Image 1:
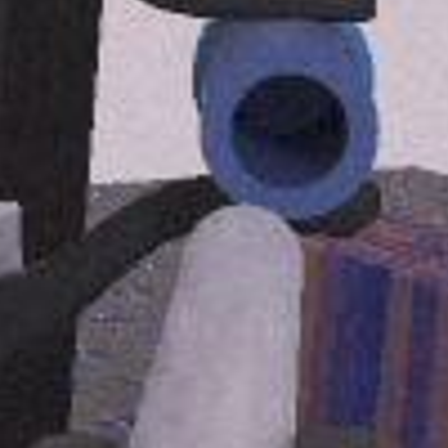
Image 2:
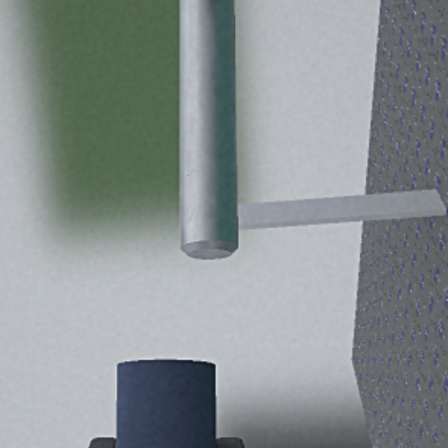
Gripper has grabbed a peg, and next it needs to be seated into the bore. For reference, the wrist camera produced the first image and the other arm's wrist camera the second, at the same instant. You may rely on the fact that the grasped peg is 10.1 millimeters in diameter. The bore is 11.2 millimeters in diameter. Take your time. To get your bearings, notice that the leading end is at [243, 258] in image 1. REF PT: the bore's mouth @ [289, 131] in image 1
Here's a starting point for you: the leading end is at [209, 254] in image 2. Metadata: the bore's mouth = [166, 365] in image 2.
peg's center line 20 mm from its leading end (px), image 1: [233, 325]
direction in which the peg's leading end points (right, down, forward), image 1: [0.03, -0.14, 0.99]
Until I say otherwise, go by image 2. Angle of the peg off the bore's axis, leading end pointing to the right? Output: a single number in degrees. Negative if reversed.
0
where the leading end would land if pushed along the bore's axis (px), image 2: [210, 362]
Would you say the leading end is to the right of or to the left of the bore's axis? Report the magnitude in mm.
right, 7.5 mm
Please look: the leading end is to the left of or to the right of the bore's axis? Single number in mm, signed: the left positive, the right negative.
-7.5
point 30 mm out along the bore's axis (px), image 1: [297, 202]
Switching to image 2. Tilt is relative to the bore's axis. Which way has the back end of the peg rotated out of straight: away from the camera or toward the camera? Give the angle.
Toward the camera, 2°
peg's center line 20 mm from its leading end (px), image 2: [208, 144]
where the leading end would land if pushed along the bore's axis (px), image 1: [243, 209]
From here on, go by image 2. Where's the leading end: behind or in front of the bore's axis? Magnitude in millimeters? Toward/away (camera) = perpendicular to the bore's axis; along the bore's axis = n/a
in front, 4.4 mm
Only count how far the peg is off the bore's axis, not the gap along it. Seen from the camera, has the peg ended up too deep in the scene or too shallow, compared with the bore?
Too shallow
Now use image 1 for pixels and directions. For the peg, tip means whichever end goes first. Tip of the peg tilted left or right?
Right
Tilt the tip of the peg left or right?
Left
